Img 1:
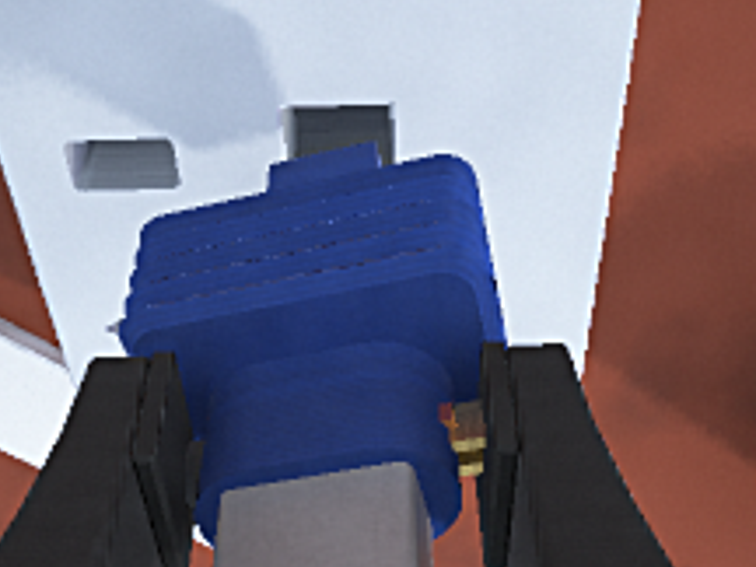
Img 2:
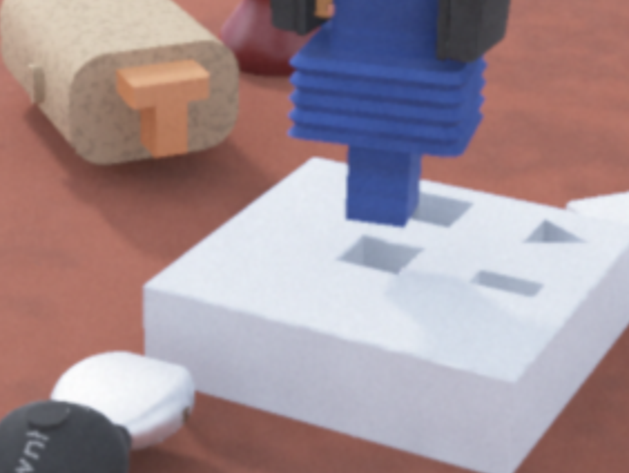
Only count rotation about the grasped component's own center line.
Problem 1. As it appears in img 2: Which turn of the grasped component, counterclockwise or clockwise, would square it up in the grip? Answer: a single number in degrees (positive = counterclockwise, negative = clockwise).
-11.9
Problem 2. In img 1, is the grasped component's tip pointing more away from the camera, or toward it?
away
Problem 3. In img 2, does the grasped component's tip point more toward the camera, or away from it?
away
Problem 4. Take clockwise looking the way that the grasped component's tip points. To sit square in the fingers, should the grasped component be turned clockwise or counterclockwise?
clockwise
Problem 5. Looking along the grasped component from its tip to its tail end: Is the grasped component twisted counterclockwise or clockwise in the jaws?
clockwise
